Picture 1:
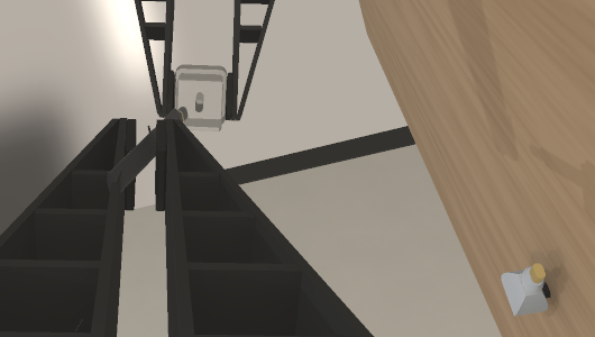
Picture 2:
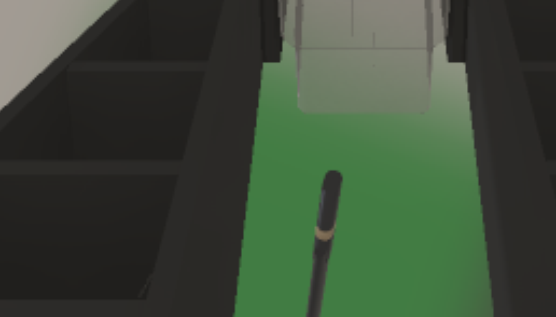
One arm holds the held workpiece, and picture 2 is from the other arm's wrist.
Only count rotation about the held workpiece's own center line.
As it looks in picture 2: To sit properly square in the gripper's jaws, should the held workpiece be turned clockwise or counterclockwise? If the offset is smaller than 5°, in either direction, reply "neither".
counterclockwise
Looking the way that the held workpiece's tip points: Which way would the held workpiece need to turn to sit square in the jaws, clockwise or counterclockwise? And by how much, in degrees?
clockwise, 13°
